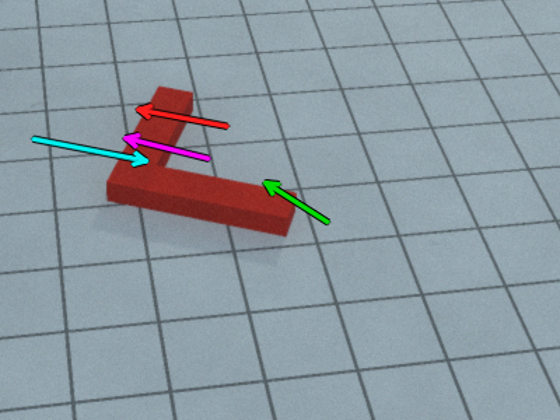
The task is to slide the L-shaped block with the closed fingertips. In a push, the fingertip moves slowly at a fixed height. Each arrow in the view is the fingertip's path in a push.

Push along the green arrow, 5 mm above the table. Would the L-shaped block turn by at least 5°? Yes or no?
Yes
